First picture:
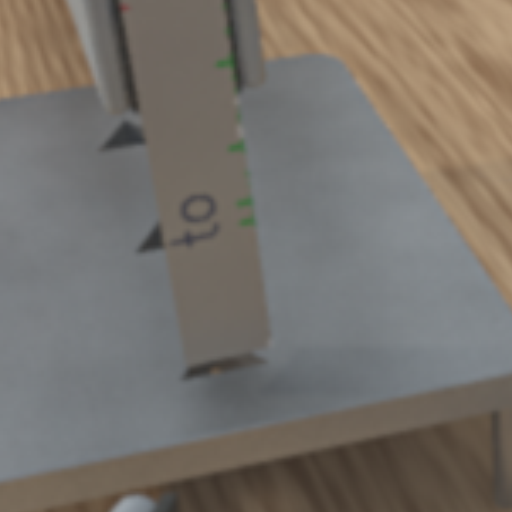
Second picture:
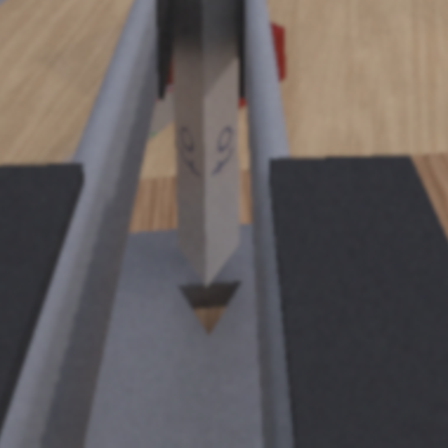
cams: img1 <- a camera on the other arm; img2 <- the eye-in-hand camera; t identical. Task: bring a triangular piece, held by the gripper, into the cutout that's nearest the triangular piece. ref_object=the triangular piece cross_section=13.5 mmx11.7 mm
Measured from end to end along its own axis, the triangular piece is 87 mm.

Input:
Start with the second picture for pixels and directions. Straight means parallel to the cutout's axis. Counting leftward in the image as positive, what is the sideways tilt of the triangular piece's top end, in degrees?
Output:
-3°
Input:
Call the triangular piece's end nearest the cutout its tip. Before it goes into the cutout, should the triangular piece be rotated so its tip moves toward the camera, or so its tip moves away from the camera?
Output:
It should be rotated so its tip moves away from the camera.
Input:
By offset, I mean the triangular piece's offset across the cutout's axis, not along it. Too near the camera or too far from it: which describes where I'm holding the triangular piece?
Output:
Too far from it.
